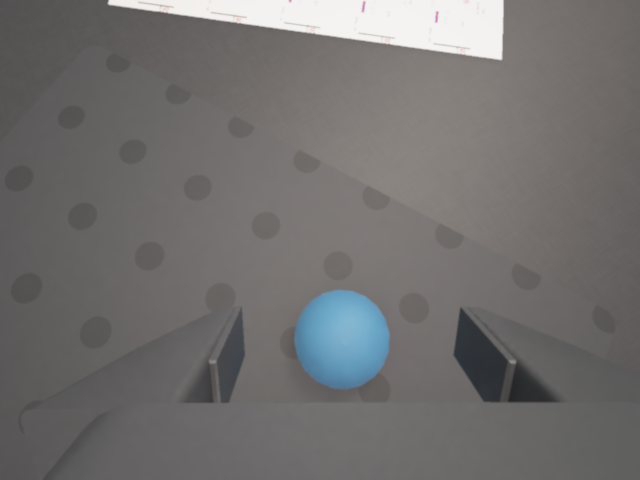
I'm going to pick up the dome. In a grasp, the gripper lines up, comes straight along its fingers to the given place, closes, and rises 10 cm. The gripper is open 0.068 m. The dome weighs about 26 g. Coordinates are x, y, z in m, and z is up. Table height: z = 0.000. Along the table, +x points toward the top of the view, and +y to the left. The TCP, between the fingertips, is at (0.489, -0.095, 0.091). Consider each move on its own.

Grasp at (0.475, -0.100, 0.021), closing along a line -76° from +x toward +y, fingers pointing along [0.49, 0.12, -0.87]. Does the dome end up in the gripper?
No

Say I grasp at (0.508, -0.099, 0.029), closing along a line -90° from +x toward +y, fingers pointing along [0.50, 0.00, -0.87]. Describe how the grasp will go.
The fingers miss it, and close on air.
